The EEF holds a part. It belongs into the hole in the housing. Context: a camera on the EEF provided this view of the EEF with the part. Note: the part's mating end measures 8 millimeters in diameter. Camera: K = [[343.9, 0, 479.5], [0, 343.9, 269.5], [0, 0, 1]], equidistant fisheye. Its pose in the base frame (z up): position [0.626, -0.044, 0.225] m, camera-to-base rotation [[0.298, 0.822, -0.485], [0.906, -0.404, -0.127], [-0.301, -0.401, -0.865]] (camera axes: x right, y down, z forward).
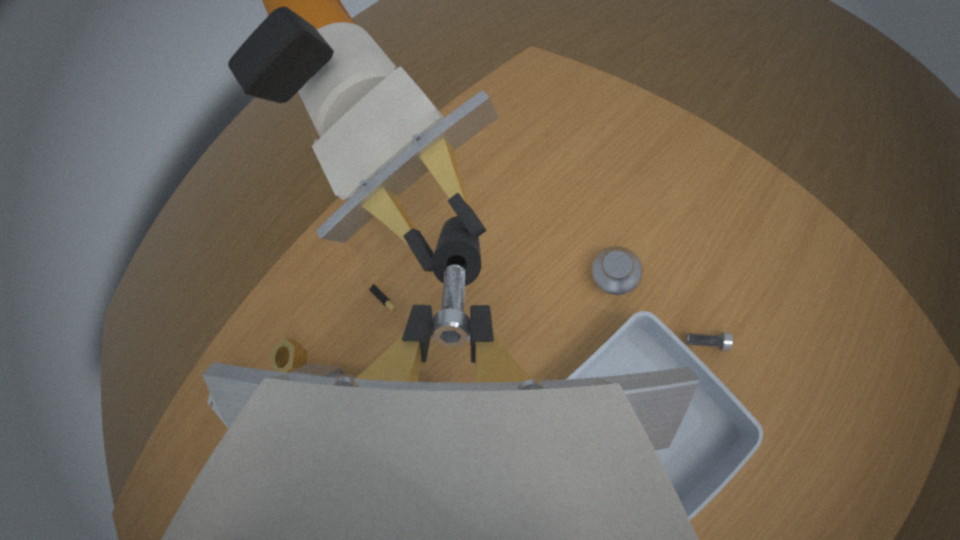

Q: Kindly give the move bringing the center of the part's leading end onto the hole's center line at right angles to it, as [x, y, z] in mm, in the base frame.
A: [0.8, -0.5, -1.0]

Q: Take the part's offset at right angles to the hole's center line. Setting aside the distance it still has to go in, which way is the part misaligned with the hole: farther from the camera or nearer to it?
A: Nearer

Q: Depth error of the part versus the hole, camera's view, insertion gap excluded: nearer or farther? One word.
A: nearer

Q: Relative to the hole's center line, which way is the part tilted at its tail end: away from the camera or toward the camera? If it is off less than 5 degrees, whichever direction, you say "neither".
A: Away

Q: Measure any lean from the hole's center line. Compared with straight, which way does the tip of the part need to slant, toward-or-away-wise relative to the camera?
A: Away from the camera

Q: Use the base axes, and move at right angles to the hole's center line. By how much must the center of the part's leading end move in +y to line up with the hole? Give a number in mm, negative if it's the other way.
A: -0.5

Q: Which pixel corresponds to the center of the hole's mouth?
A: (456, 265)

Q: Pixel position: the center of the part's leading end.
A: (455, 272)

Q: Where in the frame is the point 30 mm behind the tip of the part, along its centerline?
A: (450, 333)

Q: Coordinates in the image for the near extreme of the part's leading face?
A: (456, 264)

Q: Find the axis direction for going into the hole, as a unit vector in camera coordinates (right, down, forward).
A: [-0.03, -0.36, 0.93]

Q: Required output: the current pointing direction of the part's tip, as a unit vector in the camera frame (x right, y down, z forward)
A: [-0.01, -0.64, 0.77]

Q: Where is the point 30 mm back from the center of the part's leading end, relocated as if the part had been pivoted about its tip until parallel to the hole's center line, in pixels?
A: (451, 308)

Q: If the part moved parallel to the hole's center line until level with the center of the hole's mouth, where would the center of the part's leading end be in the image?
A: (456, 261)
